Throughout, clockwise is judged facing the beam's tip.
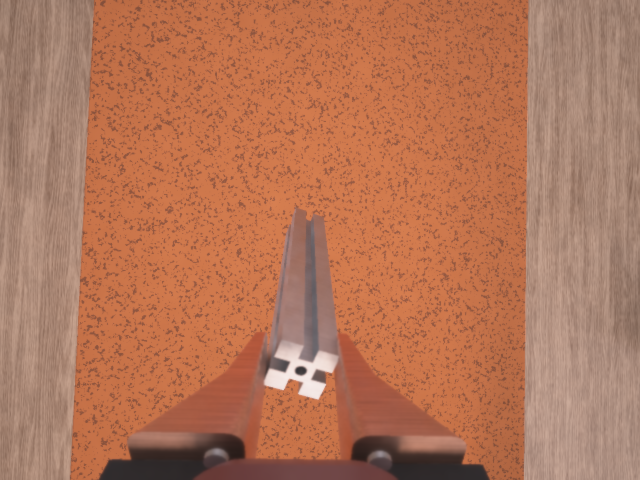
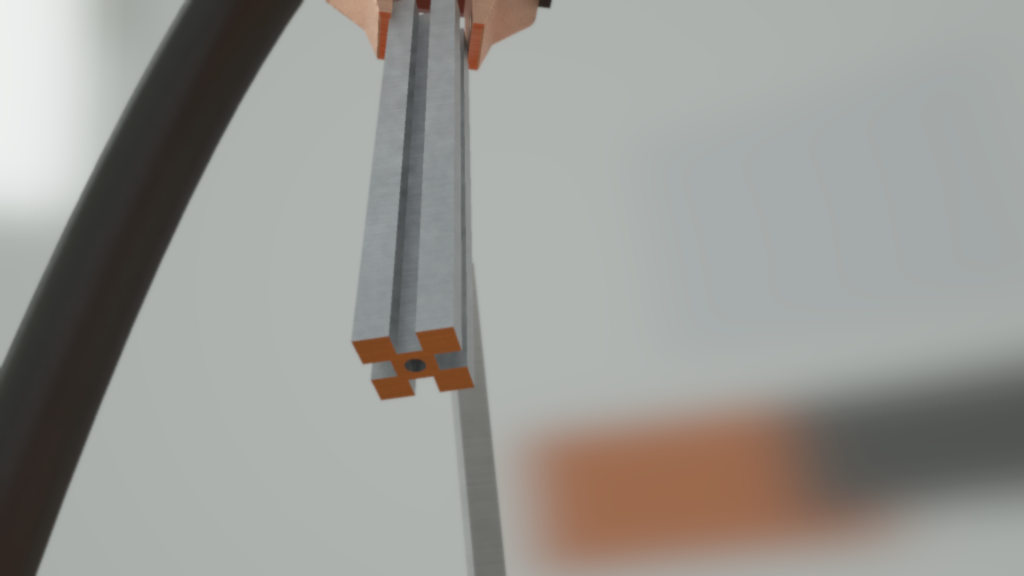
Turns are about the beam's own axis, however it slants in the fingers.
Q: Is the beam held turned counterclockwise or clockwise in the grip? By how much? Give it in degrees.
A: counterclockwise, 19°
